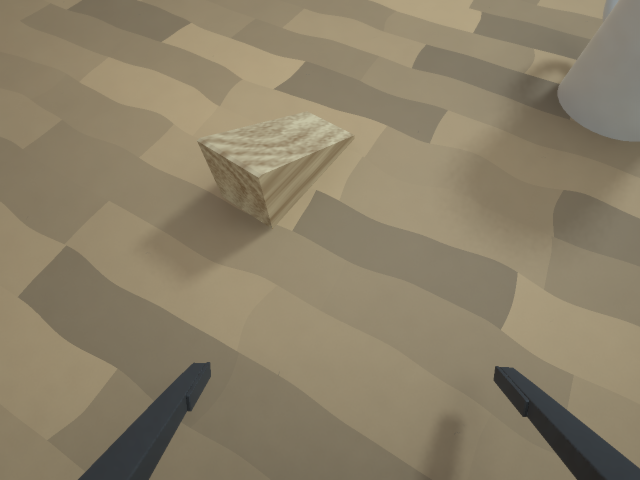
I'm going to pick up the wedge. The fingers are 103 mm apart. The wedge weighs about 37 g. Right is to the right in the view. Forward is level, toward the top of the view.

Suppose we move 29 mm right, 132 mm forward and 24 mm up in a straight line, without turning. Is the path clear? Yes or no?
No
